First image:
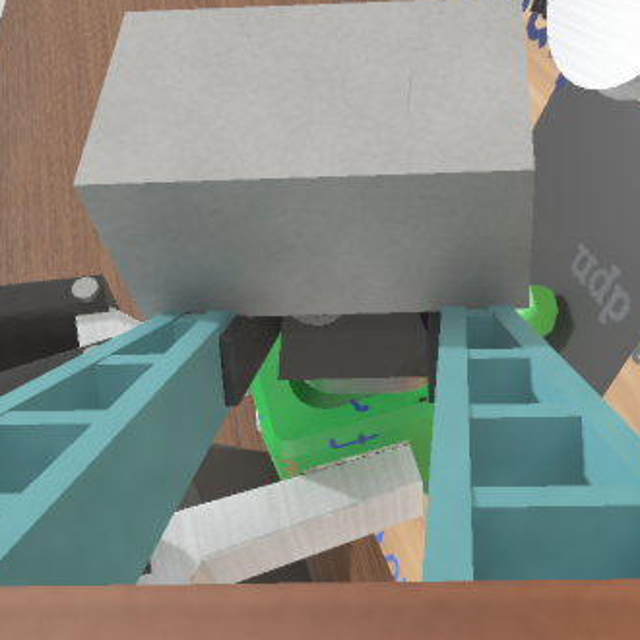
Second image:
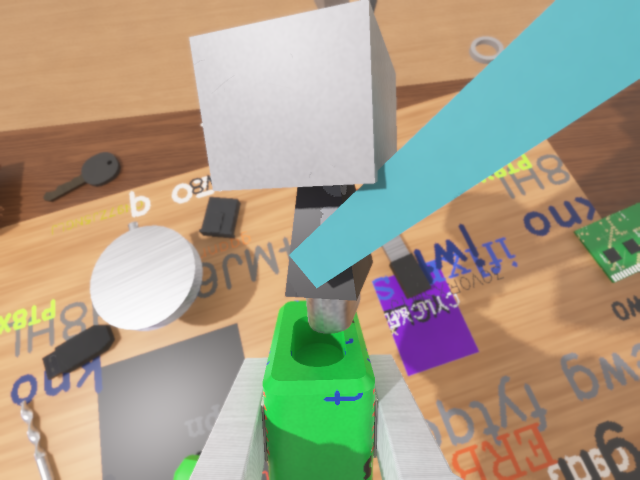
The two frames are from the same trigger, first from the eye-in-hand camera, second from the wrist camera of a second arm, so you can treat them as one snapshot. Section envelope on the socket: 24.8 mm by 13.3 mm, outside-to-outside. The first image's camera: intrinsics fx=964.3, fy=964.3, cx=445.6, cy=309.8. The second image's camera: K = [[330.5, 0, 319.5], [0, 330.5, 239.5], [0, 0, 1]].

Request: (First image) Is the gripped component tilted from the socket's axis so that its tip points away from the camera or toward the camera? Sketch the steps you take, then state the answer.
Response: If it were straight, the gripped component would be seen about 30° from end-on
It's seen about 33° from end-on
Its back end leans 33 - 30 = 3° away from the camera, so its tip points toward the camera
=> Toward
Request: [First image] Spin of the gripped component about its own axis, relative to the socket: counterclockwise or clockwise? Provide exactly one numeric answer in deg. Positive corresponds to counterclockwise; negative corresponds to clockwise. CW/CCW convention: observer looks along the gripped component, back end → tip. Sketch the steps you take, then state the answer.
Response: Across its tip, its midline runs from (306, 368) to (434, 364)
Matched to the socket, that would run from (307, 384) to (431, 348)
So it's rolled about 18° clockwise
=> -18
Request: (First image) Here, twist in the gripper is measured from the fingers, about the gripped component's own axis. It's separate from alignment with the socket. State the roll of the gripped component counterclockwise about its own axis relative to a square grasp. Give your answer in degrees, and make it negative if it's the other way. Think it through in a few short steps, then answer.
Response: Across its tip, its midline runs from (306, 368) to (434, 364)
Square in the fingers, that would run from (306, 368) to (434, 364)
So it's rolled about 0°
=> 0
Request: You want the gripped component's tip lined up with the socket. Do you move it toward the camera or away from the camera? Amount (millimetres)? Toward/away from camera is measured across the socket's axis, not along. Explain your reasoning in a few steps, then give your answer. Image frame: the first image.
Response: The first image: tip at (370, 366), socket at (362, 363)
The second image: tip at (336, 312), socket at (318, 336)
Let g be the gap along the axis, d the offset away from the first image's camera, and s the offset to the right in the first image
s ≈ 1.2 mm
In the first image it looks -0.8 mm out along the axis: 0.5 g + 0.86 d - 0.01 s = -0.8
In the second image it looks 5.8 mm out along the axis: 0.86 g + 0.05 d + 0.5 s = 5.8
Solving: g = 6.3 mm, d = -4.6 mm
=> Away, 4.6 mm
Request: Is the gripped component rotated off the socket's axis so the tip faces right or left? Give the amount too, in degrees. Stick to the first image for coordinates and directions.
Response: Right, 1 degree
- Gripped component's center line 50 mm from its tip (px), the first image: (323, 134)
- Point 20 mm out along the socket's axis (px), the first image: (349, 296)
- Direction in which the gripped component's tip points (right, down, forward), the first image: [0.05, 0.58, 0.81]
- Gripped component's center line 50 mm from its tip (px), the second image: (321, 98)
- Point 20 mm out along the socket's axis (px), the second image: (316, 261)
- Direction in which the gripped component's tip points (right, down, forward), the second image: [0.08, 0.97, 0.25]
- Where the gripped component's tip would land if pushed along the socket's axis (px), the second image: (336, 335)
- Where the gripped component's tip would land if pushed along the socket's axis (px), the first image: (373, 385)
